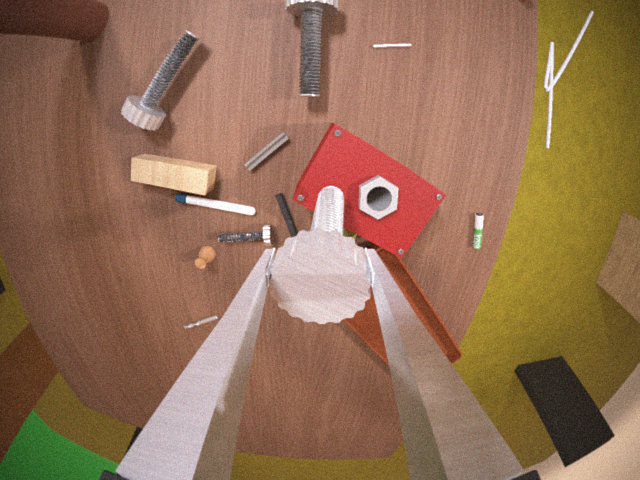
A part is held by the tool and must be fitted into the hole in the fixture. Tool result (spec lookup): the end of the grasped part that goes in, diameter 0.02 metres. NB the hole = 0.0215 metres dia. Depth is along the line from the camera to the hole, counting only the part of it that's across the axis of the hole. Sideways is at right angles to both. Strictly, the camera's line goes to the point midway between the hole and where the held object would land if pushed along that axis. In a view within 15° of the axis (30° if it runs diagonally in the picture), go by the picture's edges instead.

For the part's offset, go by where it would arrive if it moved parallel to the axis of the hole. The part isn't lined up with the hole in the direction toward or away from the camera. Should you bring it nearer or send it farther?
Farther
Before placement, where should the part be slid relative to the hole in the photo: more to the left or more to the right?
It should be slid more to the right.
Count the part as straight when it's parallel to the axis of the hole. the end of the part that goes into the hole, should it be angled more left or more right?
left
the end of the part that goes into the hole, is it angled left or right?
right
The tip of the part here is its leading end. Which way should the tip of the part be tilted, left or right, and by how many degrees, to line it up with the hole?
Left, 8.0 degrees
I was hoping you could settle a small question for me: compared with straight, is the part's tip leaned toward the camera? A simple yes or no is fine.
Yes
